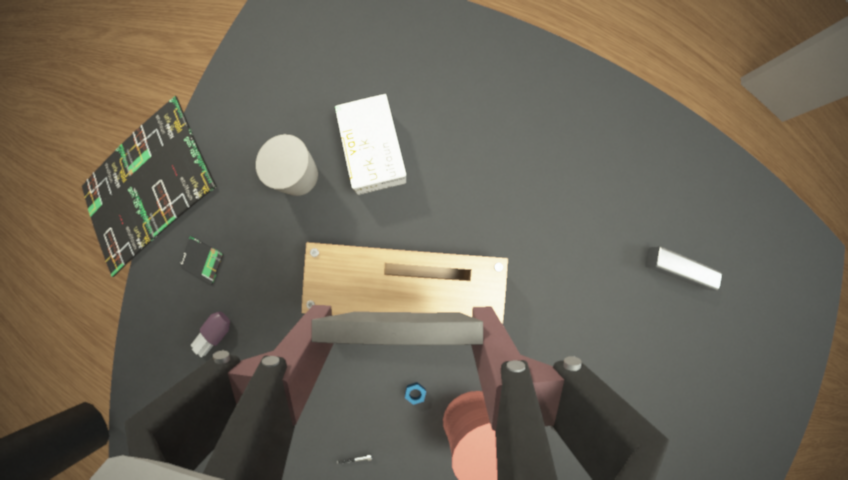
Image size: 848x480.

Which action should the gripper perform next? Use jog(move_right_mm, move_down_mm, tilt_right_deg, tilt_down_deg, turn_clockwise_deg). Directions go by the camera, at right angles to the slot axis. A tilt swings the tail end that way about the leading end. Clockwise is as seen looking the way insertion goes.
jog(12.8, -21.7, 3, 5, 4)

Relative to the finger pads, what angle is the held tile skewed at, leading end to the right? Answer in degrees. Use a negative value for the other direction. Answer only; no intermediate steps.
0.0
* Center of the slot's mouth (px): (428, 272)
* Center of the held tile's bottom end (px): (406, 319)
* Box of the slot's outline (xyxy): [383, 262, 471, 281]
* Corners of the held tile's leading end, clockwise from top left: (354, 311), (459, 312), (459, 326), (354, 325)
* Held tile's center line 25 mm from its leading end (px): (404, 322)
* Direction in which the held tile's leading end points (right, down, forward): [0.00, 0.16, 0.99]
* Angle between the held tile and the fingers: 21.7°
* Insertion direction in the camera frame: [-0.06, 0.07, 1.00]
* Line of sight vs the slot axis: 4.2°
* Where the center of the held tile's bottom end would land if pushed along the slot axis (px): (406, 309)
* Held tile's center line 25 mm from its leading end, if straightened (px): (407, 328)
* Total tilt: 6.2°
